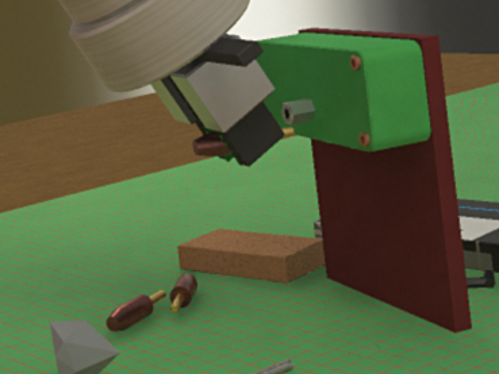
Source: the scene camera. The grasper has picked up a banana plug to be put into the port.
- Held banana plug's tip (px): (293, 131)
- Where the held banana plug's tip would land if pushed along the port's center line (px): (296, 130)
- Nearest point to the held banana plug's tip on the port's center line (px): (283, 114)
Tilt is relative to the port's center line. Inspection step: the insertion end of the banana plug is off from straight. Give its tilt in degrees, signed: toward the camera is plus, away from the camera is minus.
6°
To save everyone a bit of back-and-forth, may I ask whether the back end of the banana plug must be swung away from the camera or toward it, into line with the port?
Toward
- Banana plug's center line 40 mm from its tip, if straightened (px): (211, 146)
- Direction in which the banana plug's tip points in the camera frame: [0.96, -0.12, 0.26]
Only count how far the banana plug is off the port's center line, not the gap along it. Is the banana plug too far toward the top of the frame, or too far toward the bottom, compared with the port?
Too far toward the bottom
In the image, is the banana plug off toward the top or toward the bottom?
Bottom
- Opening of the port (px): (286, 113)
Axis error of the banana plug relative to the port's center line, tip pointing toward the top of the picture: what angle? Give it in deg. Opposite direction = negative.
-1
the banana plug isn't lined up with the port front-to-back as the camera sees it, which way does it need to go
back, away from the camera
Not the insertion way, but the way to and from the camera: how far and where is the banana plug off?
6 mm too close to the camera
